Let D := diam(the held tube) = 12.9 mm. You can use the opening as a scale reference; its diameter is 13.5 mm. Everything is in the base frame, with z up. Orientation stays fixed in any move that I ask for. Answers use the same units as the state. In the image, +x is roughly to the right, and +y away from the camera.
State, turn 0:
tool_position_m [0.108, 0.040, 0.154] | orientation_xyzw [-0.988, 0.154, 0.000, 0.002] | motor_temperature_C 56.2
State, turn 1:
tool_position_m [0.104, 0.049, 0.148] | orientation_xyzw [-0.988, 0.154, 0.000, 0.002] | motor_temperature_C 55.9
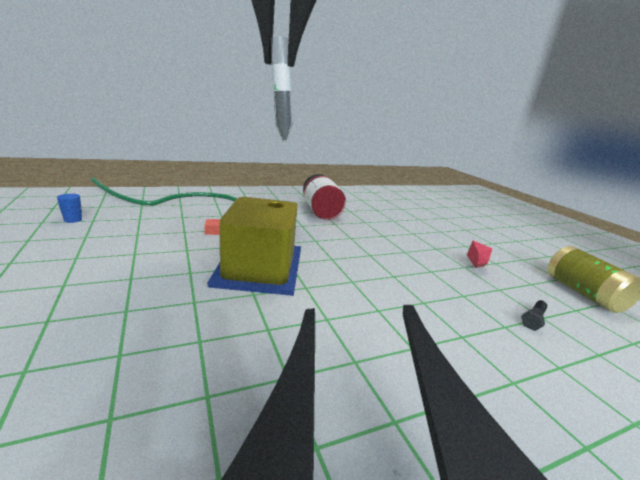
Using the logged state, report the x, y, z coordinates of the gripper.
[0.104, 0.049, 0.148]

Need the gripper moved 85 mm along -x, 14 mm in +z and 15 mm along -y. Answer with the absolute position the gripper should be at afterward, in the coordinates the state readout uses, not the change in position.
[0.019, 0.034, 0.162]

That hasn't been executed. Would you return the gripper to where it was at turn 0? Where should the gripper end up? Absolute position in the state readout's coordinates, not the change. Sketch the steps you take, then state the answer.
Now at [0.104, 0.049, 0.148]
Move by [0.004, -0.009, 0.006]
x: 0.104 + 0.004 = 0.108
y: 0.049 - 0.009 = 0.040
z: 0.148 + 0.006 = 0.154
Answer: [0.108, 0.040, 0.154]
